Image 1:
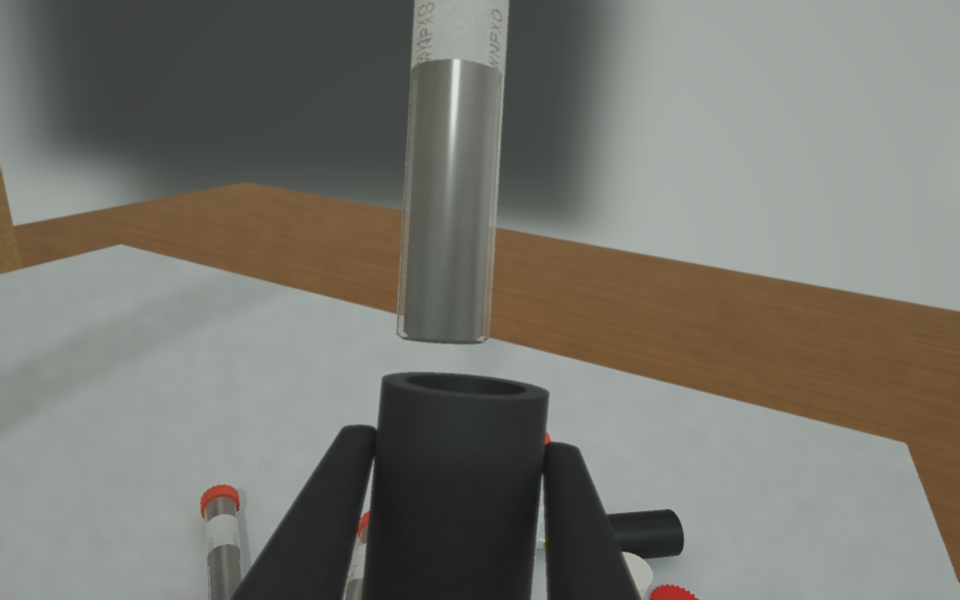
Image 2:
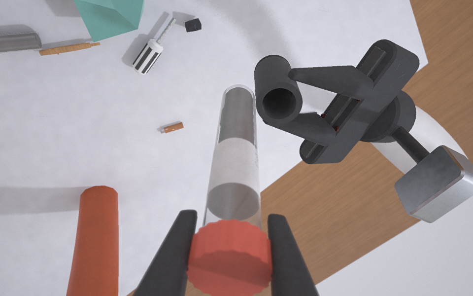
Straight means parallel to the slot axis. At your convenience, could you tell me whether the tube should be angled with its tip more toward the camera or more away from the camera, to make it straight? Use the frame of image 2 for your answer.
Away

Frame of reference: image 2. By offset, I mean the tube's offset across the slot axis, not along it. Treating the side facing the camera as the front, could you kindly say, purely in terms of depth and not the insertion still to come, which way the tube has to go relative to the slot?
Toward the back

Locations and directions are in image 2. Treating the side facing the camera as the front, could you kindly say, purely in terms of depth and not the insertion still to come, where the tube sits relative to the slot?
In front of it

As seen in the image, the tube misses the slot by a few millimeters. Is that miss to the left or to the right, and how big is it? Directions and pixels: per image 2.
To the left, 28 mm

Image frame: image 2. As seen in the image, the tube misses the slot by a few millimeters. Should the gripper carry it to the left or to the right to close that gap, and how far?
To the right, 28 mm

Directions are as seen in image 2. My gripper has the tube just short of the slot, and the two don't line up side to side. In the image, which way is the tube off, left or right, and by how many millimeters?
Left, 28 mm
